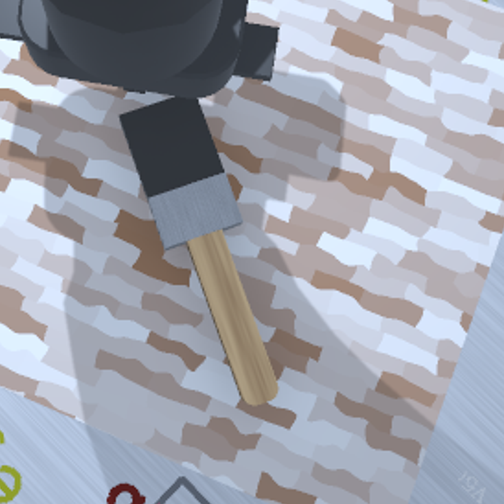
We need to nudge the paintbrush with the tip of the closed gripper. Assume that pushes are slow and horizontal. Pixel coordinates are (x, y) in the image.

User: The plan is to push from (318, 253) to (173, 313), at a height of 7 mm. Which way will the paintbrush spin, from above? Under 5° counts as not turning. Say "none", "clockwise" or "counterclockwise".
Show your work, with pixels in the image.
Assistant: In the image, it goes mostly left.
The center of mass is at (200, 226).
The push's line passes below the center of mass.
Pushing left, below the center of mass, turns it clockwise.
Answer: clockwise
